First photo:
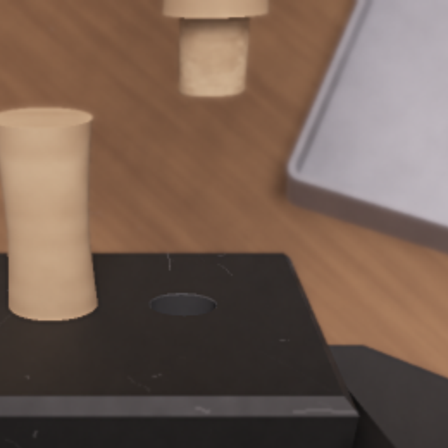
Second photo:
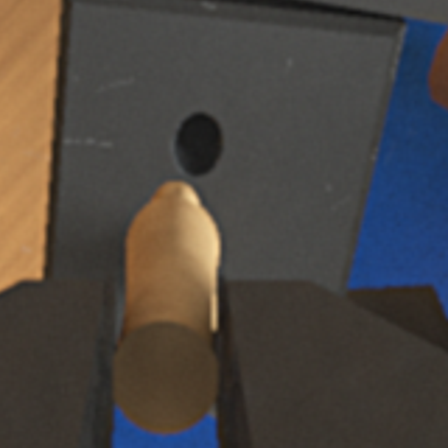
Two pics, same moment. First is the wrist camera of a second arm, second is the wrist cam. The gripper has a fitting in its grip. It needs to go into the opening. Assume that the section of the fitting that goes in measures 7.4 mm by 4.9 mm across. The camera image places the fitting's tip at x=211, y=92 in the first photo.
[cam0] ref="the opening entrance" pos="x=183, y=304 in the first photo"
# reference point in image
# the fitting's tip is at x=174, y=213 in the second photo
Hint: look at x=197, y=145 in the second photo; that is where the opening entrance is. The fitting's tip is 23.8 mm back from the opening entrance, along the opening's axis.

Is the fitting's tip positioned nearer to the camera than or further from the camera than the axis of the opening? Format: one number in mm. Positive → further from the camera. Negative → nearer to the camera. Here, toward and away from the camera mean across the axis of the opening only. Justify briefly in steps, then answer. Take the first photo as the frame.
The first photo: leading end at x=211, y=92, opening at x=183, y=304
The second photo: leading end at x=174, y=213, opening at x=197, y=145
Let g be the gap along the axis, d the offset away from the first photo's camera, and s the offset to the right in the first photo
s ≈ 1.9 mm
In the first photo it looks 22.7 mm out along the axis: 0.89 g + 0.46 d - 0.01 s = 22.7
In the second photo it looks -2.8 mm across the axis (right is positive): -0.96 d + 0.28 s = -2.8
Solving: g = 23.7 mm, d = 3.5 mm
Answer: 3.5
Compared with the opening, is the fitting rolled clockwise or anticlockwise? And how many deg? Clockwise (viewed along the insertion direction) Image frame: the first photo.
Anticlockwise, 6°
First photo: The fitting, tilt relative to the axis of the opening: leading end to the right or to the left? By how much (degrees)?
Right, 1°
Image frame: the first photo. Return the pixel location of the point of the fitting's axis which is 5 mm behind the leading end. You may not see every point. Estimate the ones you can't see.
x=213, y=41
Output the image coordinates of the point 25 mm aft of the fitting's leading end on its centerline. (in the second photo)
x=166, y=348
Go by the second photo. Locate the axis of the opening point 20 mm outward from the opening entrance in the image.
x=202, y=220
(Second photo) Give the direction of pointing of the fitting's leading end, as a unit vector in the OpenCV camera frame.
[0.04, -0.55, 0.83]
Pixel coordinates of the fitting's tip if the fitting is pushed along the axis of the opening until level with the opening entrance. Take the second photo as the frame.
x=172, y=124
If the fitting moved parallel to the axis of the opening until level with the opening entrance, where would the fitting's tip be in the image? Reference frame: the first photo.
x=199, y=292
